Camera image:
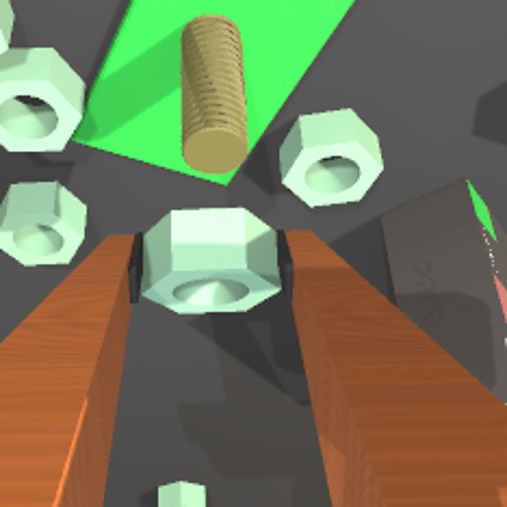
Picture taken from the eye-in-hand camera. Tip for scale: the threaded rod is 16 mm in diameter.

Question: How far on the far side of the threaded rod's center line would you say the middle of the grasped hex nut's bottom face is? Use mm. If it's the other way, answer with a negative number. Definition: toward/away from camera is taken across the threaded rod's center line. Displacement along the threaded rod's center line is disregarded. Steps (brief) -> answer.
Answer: Leading end at [209, 233], threaded rod at [215, 152]
Gap along the axis ≈ 21.0 mm
Pushed straight on, it lands at [207, 163]
Its miss has a component of 10.7 px further from the camera
Scale that way ≈ 3.02 px/mm
Offset = 10.7 / 3.02 = 3.5 mm
=> 3.5
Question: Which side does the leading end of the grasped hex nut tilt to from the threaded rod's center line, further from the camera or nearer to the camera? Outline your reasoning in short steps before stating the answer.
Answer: If it were straight, the grasped hex nut would be seen about 51° from end-on
It's seen about 66° from end-on
Its rear end leans 66 - 51 = 15° further from the camera, so its leading end points nearer to the camera
=> Nearer
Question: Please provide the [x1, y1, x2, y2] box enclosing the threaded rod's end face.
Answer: [183, 129, 246, 174]
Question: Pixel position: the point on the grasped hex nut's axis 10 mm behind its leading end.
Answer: [210, 276]
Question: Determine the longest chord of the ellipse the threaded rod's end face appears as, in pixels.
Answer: 63 px
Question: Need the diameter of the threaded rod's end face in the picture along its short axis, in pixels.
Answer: 44 px
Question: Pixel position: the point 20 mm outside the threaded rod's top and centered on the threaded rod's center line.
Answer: [217, 219]
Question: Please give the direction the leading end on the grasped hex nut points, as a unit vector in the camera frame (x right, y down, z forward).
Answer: [-0.02, -0.92, 0.39]
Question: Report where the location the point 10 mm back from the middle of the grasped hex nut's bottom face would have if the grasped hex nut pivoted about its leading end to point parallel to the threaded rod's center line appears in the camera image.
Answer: [210, 270]
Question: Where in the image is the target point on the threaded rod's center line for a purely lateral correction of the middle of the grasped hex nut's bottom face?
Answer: [217, 223]
